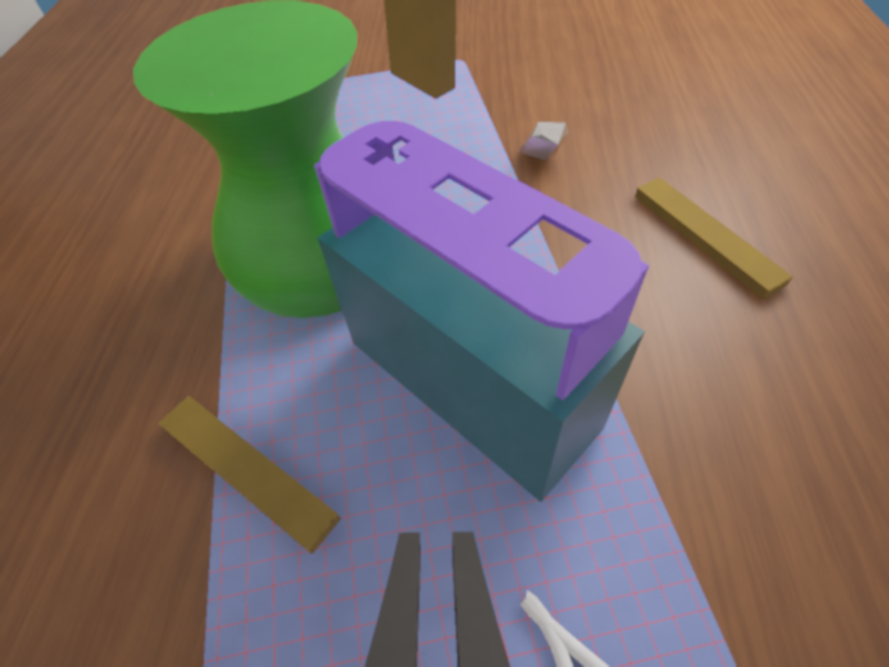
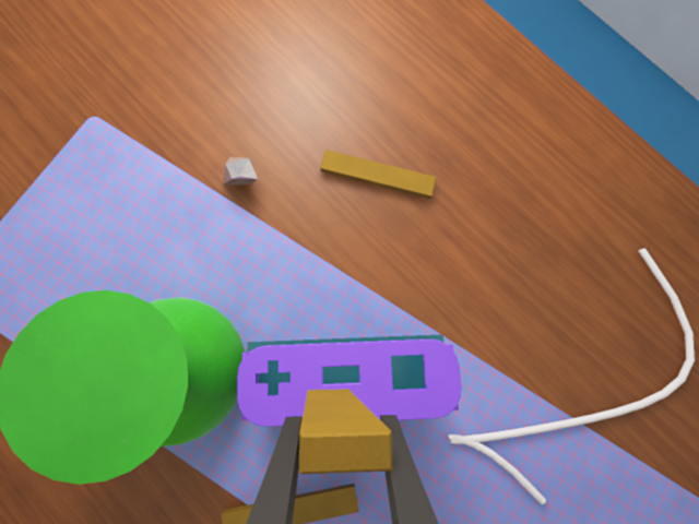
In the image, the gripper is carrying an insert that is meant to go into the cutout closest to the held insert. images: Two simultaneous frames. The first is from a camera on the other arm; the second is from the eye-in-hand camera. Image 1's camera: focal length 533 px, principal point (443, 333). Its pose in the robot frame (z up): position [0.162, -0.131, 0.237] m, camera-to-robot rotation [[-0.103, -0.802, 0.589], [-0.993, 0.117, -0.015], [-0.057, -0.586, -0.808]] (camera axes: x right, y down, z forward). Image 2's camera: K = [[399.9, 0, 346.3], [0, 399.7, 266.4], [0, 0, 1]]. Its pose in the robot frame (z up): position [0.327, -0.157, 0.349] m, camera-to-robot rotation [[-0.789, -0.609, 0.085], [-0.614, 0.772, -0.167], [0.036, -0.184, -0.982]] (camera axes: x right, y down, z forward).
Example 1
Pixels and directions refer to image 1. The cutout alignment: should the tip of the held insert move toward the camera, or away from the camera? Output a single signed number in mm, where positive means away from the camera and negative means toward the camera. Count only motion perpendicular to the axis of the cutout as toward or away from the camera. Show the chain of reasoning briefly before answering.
Tip at (422, 82), cutout at (460, 192)
Gap along the axis ≈ 40.1 mm
Pushed straight in, it lands at (432, 193)
Its miss has a component of 1.1 px away from the camera
Scale that way ≈ 1.86 px/mm
Offset = 1.1 / 1.86 = 0.6 mm
Answer: -0.6
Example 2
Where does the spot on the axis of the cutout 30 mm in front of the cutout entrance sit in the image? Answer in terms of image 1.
(457, 113)
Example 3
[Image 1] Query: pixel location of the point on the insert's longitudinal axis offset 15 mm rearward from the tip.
(420, 29)
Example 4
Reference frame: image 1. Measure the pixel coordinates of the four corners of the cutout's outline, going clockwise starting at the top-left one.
(429, 186), (448, 173), (492, 198), (473, 212)
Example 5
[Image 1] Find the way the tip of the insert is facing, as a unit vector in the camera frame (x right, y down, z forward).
[0.01, 0.58, 0.82]
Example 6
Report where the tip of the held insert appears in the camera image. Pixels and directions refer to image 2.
(328, 397)
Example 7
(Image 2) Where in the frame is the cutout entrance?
(341, 375)
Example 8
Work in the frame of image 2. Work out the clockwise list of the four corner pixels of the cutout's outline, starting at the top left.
(322, 367), (359, 365), (360, 383), (322, 384)
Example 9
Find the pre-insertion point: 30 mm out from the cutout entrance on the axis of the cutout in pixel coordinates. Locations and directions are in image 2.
(342, 380)
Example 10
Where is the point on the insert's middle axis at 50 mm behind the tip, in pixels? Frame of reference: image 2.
(333, 413)
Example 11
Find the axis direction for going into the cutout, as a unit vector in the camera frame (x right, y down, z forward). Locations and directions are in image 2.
[-0.04, 0.18, 0.98]
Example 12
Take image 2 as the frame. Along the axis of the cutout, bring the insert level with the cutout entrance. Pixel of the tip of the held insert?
(328, 387)
